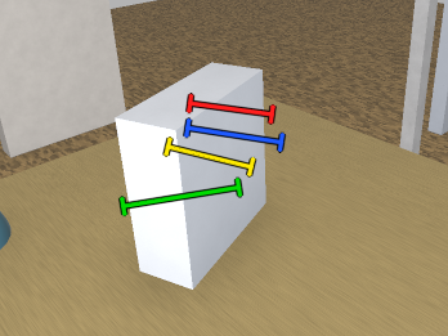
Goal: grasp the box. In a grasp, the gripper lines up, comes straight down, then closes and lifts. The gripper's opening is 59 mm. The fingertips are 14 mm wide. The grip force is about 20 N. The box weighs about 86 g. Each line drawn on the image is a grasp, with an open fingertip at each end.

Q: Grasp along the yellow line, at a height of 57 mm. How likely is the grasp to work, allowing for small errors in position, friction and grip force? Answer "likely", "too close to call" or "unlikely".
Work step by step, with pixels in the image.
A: Open fingertips: [168, 146] and [251, 167]
Way in: clear.
The fingers overlap it by 42 mm from their tips.
Width at the pads: 37 mm
Once gripped, the pads press on it head-on.
Weight: about 86 g
Center of mass: [203, 167], 2 mm horizontally from the middle of where it's gripped
The pads can hold that.
Answer: likely
